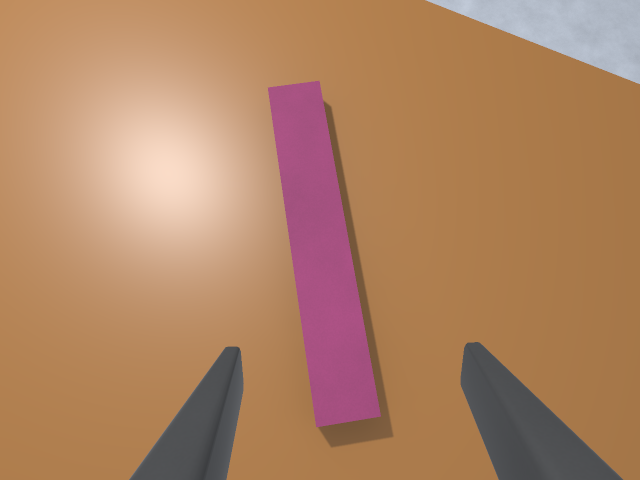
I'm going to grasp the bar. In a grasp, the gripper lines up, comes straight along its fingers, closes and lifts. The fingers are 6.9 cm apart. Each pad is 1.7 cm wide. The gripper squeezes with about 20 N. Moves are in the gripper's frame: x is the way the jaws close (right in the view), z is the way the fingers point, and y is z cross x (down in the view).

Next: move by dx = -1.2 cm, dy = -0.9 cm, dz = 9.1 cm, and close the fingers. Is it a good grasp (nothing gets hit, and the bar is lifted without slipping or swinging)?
No
